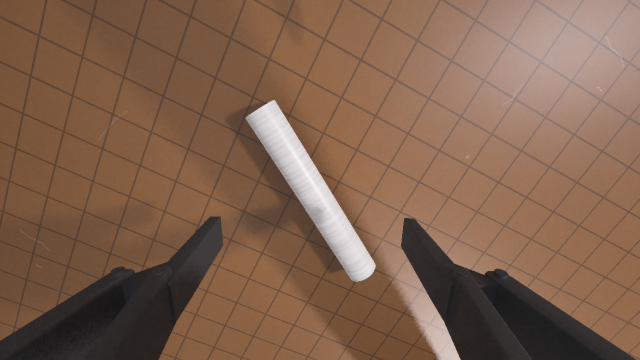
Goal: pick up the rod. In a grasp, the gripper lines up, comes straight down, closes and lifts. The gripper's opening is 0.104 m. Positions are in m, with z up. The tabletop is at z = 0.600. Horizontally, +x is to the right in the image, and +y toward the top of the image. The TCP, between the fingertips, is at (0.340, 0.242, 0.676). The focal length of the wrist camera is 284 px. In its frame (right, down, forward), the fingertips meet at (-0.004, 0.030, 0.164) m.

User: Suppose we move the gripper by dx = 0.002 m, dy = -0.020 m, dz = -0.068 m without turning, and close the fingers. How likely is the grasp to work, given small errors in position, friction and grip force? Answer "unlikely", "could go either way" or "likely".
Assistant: likely
